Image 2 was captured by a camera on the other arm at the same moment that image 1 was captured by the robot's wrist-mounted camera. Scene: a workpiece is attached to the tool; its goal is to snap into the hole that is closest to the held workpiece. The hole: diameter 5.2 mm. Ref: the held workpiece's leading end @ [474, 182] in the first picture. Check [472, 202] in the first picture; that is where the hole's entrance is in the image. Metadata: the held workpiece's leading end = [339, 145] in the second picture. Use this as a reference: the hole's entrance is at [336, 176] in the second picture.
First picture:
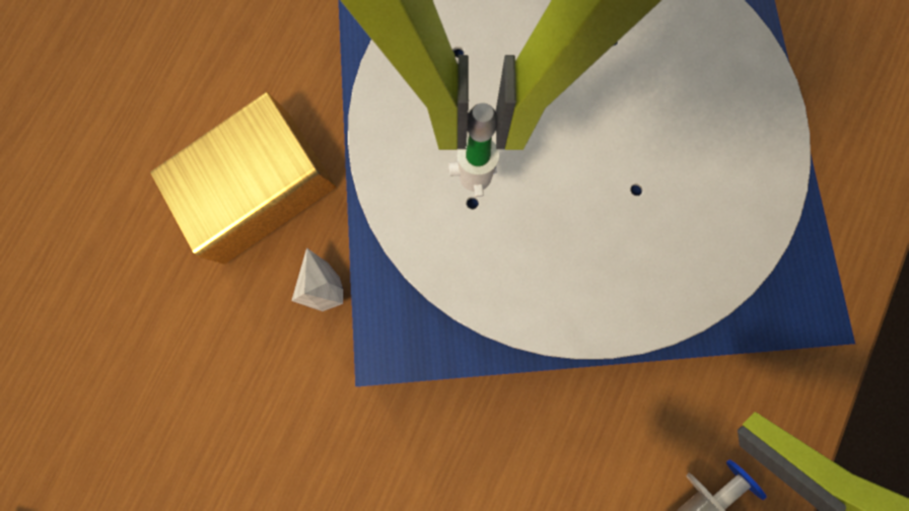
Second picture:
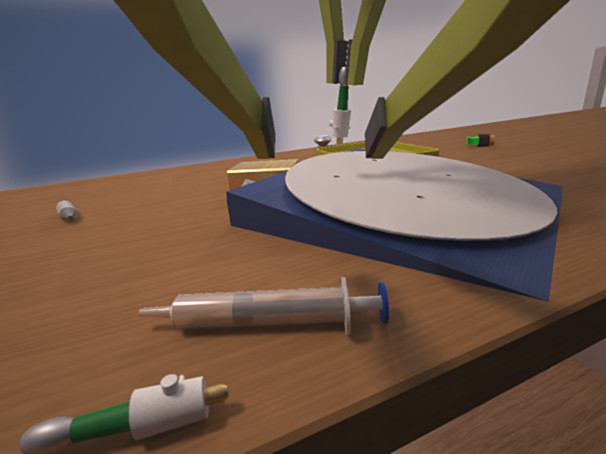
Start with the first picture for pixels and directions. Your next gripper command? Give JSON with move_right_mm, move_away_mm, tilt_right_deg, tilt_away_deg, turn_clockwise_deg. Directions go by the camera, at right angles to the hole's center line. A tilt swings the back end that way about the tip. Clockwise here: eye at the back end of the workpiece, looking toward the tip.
{"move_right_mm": 0.0, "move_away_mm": 0.0, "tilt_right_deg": 0, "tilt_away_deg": 0, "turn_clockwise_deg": 0}
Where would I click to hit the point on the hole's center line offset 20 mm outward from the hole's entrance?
[474, 186]
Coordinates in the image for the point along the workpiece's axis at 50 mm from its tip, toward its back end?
[482, 118]
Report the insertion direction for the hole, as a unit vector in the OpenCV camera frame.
[0.00, 0.20, 0.98]
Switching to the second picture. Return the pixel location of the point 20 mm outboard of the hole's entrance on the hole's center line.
[338, 151]
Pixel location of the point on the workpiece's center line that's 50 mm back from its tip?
[345, 72]
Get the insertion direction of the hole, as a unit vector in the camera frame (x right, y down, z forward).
[-0.03, 0.90, 0.44]
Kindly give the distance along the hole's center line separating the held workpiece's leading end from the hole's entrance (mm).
24.5 mm
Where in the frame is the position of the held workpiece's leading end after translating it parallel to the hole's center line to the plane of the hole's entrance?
[336, 176]
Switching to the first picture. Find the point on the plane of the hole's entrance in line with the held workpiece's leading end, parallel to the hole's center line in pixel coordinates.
[472, 202]
